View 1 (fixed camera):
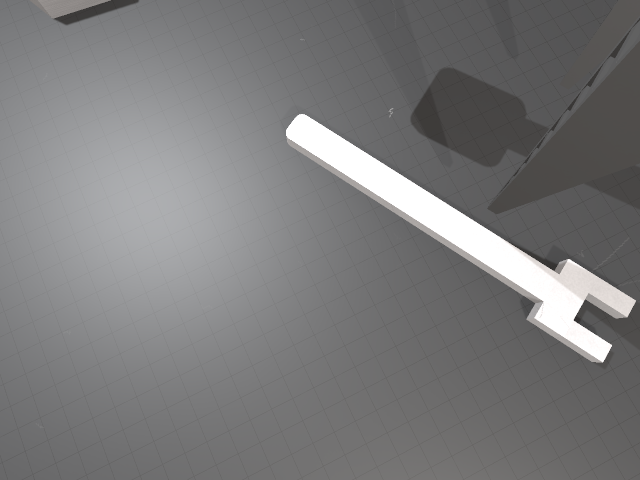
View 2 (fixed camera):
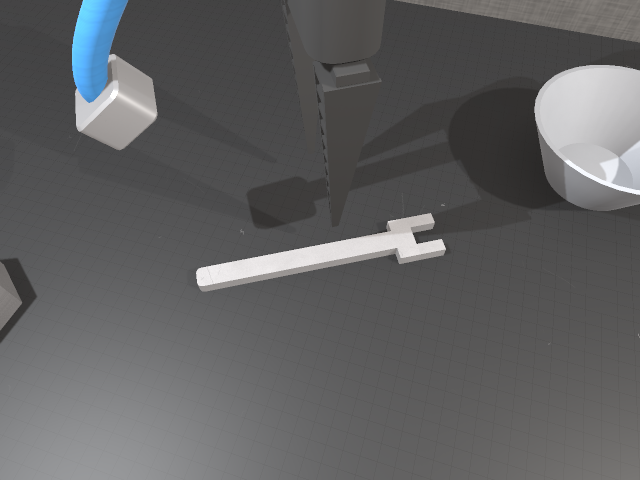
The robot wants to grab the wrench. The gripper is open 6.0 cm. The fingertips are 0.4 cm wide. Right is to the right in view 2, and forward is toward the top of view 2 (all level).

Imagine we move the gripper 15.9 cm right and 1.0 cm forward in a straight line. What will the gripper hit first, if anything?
The bowl
